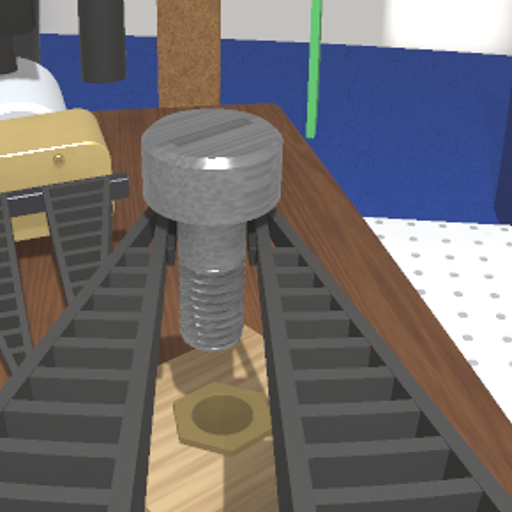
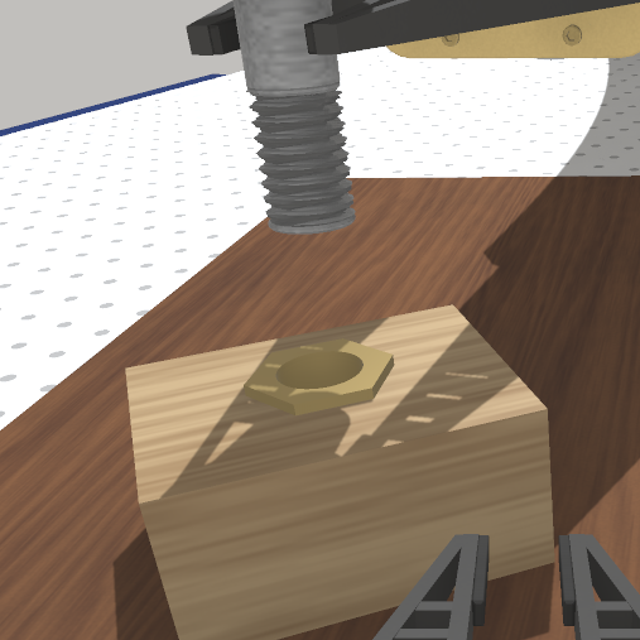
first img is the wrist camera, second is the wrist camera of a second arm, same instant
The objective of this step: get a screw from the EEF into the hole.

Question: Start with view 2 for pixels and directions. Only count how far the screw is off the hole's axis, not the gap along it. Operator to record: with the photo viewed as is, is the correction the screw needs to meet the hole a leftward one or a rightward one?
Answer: Leftward
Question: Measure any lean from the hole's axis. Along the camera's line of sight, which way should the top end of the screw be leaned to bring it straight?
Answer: Toward the camera
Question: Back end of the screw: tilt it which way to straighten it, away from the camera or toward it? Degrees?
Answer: Toward the camera, 3.0°
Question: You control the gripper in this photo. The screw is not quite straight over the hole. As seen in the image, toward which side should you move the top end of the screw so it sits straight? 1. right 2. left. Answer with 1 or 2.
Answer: 2
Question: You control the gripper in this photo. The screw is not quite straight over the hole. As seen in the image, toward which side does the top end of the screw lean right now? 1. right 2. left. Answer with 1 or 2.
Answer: 1
